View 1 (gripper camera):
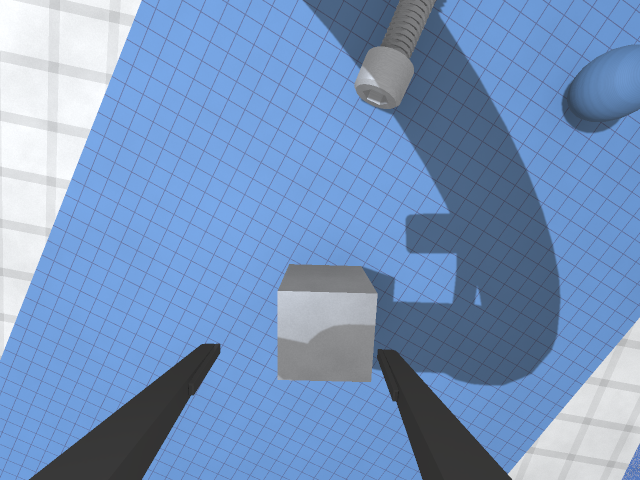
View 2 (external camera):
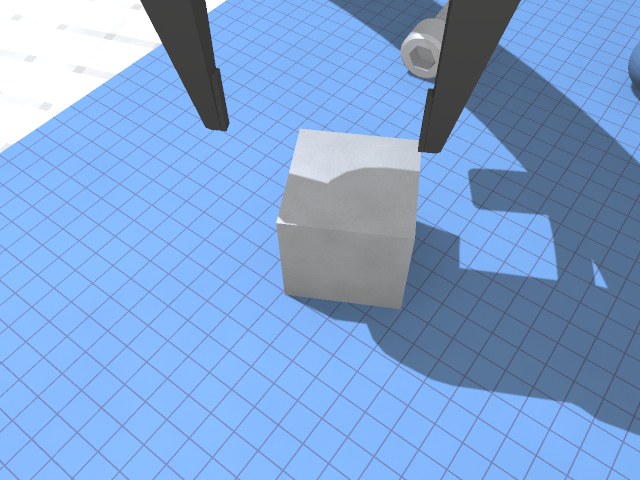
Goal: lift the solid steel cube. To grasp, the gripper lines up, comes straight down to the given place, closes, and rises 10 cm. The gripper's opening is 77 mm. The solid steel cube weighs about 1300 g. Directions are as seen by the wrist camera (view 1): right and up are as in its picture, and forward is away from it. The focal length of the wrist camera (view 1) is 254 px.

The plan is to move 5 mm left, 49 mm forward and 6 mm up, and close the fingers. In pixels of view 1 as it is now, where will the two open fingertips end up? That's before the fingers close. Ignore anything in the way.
(241, 308) and (354, 312)

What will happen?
A finger hits the solid steel cube on the way in.

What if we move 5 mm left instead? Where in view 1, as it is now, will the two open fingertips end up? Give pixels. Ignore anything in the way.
(209, 347) and (366, 352)

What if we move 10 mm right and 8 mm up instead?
(242, 332) and (398, 337)

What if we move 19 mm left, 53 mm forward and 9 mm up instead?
(222, 302) and (333, 306)

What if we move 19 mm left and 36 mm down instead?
(182, 420) and (338, 425)

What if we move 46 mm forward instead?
(247, 318) and (361, 322)

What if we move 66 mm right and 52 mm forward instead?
(344, 315) and (453, 319)

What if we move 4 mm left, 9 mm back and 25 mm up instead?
(203, 300) and (372, 306)

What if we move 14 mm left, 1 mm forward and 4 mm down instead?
(192, 355) and (348, 360)
